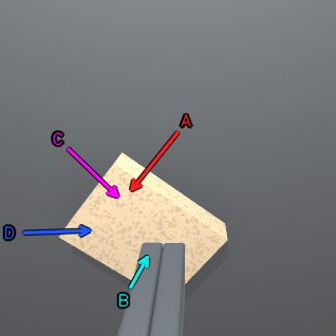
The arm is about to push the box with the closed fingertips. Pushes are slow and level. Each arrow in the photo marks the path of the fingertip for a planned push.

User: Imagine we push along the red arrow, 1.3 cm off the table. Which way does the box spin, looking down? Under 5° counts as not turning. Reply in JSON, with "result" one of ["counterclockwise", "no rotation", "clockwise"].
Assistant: {"result": "counterclockwise"}
